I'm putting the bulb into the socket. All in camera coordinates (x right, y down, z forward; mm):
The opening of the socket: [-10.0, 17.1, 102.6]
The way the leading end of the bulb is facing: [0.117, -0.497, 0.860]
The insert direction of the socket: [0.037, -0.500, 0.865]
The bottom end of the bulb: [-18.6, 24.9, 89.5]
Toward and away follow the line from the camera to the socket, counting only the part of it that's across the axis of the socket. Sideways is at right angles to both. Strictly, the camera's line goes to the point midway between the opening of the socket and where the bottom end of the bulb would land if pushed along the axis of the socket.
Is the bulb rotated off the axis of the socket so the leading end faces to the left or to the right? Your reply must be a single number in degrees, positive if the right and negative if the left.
4
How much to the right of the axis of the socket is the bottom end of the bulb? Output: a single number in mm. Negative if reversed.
-7.8
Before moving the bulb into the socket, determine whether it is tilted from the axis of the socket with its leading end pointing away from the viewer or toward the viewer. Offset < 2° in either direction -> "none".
none
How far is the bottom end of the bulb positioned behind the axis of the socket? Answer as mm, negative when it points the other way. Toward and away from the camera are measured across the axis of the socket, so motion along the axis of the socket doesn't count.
2.2
